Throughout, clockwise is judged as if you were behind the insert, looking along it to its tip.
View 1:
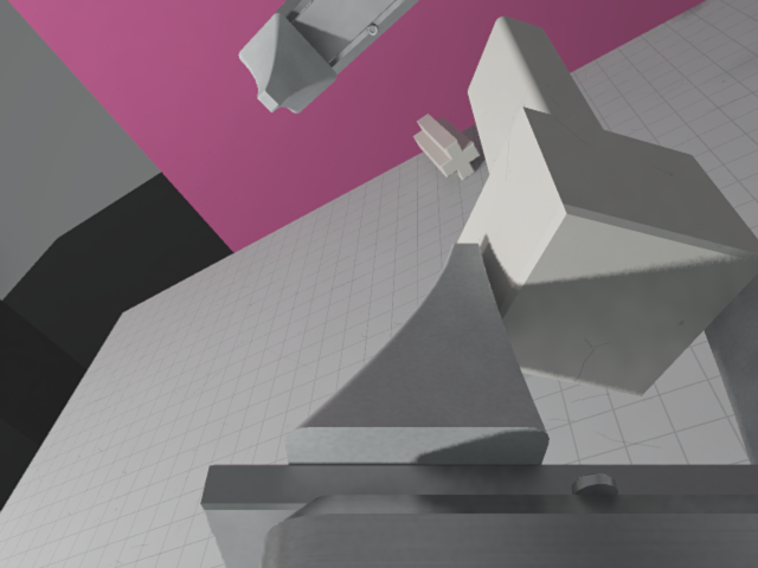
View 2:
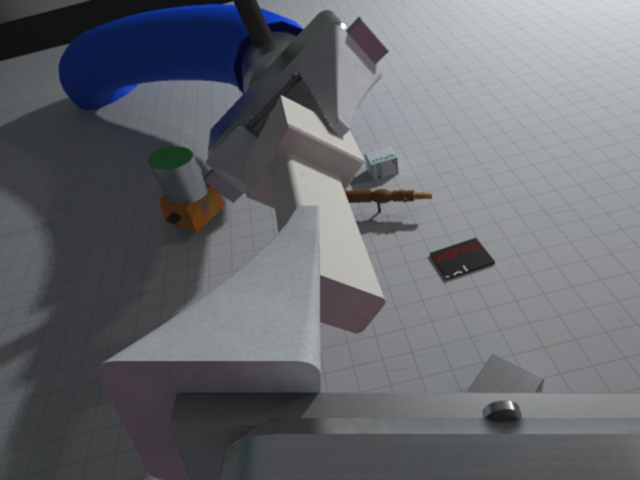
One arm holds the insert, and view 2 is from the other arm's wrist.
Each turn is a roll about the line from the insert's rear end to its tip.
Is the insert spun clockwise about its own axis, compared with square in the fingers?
Yes

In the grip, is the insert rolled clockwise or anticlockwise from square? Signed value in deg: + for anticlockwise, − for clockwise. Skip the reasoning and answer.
-16

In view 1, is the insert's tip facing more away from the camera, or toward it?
Away
